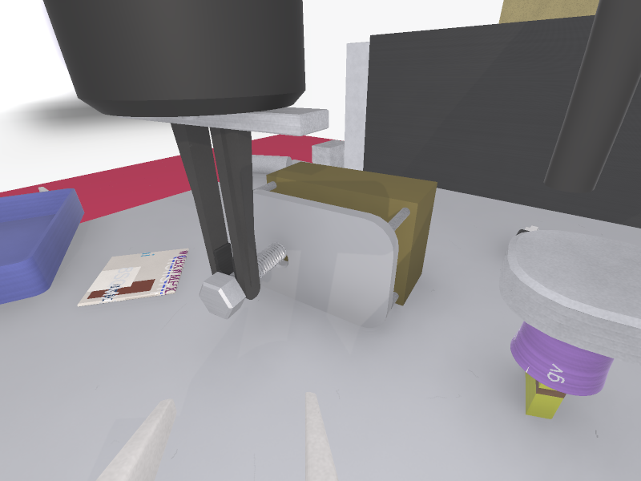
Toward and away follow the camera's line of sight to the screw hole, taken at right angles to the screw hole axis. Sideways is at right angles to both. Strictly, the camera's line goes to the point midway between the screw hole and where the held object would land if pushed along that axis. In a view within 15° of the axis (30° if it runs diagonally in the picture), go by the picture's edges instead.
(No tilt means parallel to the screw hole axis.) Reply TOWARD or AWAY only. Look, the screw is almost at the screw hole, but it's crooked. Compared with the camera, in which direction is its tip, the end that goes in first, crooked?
AWAY
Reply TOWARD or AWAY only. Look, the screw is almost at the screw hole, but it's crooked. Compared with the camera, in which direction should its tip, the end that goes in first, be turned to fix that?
TOWARD
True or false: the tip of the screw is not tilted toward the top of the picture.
False
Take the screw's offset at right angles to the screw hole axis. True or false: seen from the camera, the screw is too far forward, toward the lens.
True
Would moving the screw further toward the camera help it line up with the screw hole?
No
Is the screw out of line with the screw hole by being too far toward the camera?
Yes
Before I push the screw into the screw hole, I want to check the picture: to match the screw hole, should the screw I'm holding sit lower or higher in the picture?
lower
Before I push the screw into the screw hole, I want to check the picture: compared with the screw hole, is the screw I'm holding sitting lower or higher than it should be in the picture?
higher
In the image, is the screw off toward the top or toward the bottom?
Top
